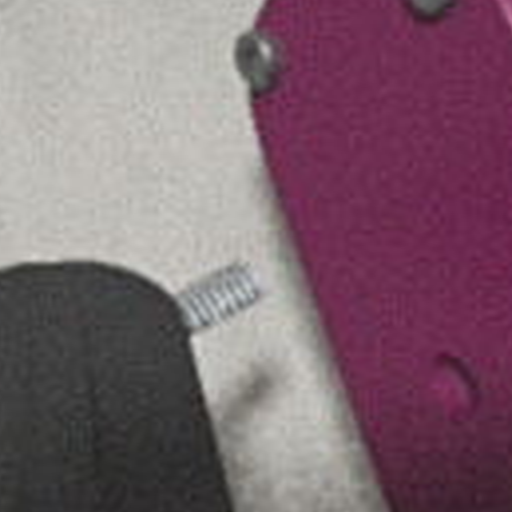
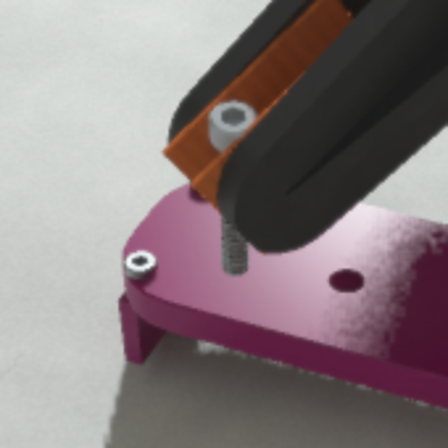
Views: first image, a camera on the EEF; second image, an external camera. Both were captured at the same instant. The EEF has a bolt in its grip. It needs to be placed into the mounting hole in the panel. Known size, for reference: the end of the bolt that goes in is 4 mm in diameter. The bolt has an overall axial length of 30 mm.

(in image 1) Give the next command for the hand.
Swing the bolt's rear end 5 deg up in the image and 9 deg toward the camera, pivoting on its leading end. Move the bolt 14.4 mm down in the image and 8.8 mm toward the camera. Then slide it straight in.
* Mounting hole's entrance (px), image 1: [453, 386]
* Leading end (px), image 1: [251, 279]
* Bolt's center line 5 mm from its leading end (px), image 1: [201, 305]
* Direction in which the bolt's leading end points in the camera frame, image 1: [0.86, -0.44, 0.25]
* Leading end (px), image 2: [235, 266]
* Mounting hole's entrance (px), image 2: [346, 280]
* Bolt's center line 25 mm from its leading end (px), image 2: [233, 144]
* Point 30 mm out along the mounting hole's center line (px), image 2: [348, 113]
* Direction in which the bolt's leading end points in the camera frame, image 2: [-0.06, 0.63, 0.78]
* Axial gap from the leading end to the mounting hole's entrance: 7.2 mm
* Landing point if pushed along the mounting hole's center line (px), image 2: [237, 304]
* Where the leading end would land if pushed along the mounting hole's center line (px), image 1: [318, 251]
